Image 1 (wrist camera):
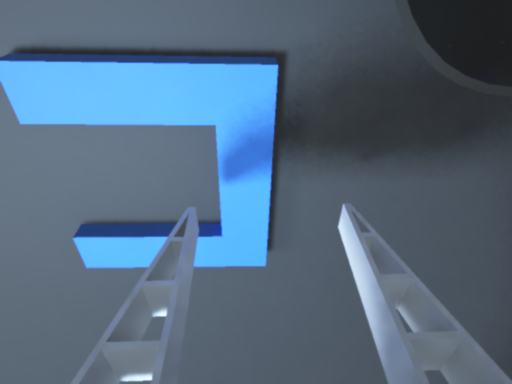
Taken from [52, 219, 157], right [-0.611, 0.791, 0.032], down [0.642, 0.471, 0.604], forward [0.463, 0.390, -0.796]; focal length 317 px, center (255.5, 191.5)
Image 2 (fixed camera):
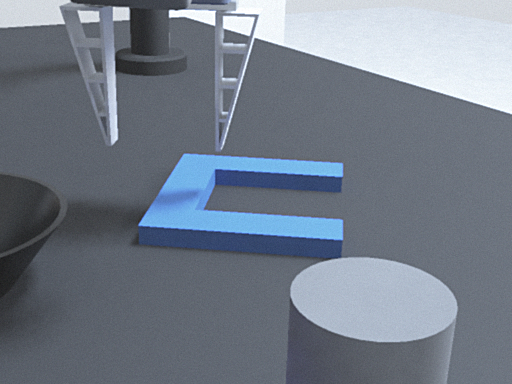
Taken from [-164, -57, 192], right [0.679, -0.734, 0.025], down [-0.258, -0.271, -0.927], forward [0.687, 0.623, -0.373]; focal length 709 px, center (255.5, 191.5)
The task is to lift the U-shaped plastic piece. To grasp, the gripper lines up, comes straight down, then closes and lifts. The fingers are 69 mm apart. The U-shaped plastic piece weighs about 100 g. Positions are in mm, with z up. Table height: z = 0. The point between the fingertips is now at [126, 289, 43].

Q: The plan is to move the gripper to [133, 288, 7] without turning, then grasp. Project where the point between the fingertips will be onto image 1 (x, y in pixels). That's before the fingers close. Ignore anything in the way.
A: [255, 181]

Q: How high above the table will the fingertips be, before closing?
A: 7 mm

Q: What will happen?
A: It's held firmly, and lifts cleanly.

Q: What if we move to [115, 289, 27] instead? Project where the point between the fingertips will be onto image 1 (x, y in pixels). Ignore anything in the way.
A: [280, 182]

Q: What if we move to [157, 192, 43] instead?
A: [34, 156]

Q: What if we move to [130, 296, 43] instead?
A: [275, 227]
